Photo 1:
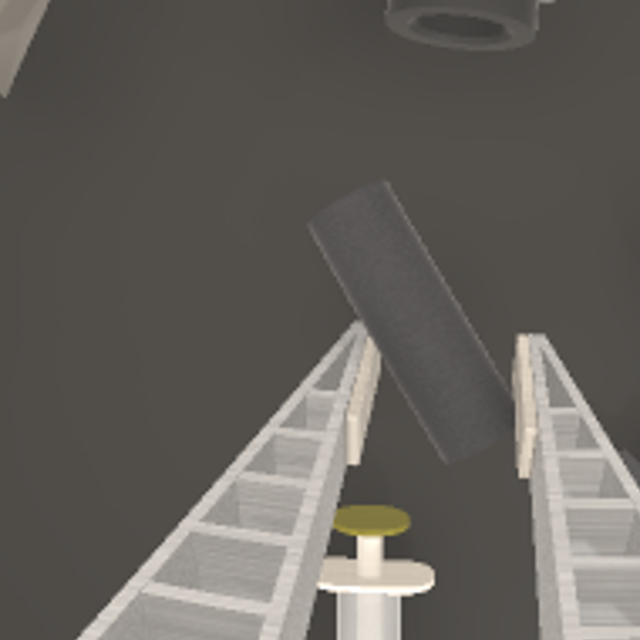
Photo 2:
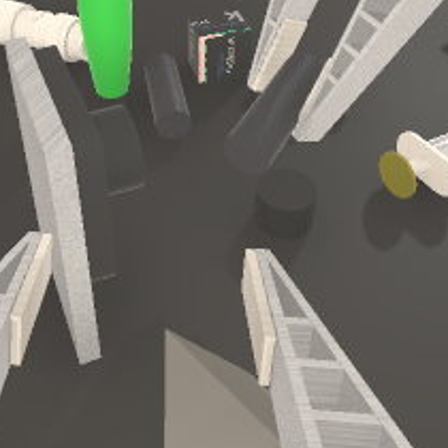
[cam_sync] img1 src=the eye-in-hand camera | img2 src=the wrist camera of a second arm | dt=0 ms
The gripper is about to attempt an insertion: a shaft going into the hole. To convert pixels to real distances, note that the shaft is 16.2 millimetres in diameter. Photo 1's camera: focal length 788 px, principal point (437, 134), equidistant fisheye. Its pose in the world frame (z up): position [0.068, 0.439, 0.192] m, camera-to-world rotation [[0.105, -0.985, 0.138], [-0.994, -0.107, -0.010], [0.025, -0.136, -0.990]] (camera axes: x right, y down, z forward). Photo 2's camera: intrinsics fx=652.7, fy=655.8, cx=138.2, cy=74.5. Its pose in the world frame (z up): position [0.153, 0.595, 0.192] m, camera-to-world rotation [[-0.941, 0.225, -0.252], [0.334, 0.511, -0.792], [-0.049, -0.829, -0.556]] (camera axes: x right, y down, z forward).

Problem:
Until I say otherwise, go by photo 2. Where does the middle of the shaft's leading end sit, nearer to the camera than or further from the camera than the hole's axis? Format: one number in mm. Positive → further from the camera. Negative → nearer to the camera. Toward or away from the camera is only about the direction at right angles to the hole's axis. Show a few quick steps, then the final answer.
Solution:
Photo 2: tip at (246, 154), hole at (131, 145)
Photo 1: tip at (347, 204), hole at (460, 30)
Let g be the gap along the axis, d the offset away from photo 2's camera, and s the offset downward in photo 2
s ≈ 12.8 mm
In photo 2 it looks 35.1 mm out along the axis: 0.98 g - 0.22 d + 0.01 s = 35.1
In photo 1 it looks -16.8 mm across the axis (right is positive): 0.72 d - 0.7 s = -16.8
Solving: g = 33.2 mm, d = -10.9 mm
Final answer: -10.9

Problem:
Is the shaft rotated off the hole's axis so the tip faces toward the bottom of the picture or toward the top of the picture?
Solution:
Down

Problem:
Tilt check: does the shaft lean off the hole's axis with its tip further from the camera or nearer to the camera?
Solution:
Nearer

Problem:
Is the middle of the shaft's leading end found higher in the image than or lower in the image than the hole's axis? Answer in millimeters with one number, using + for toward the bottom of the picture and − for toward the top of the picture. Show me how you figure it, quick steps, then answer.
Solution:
Tip at (246, 154), hole at (131, 145)
Gap along the axis ≈ 33.4 mm
Pushed straight in, it lands at (148, 182)
Its miss has a component of 40.7 px toward the bottom of the picture
Scale that way ≈ 3.17 px/mm
Offset = 40.7 / 3.17 = 12.8 mm
Final answer: 12.8

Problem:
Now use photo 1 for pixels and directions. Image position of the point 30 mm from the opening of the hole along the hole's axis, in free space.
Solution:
(443, 194)

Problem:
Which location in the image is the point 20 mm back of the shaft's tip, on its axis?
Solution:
(403, 302)

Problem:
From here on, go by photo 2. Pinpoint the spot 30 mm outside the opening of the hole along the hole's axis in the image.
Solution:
(214, 122)

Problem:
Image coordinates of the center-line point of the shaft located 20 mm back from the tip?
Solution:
(272, 117)

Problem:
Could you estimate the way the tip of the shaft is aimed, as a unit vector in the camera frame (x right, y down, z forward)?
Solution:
[-0.56, 0.56, -0.62]

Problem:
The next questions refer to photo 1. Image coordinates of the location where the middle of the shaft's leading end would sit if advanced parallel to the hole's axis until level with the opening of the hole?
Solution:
(369, 23)
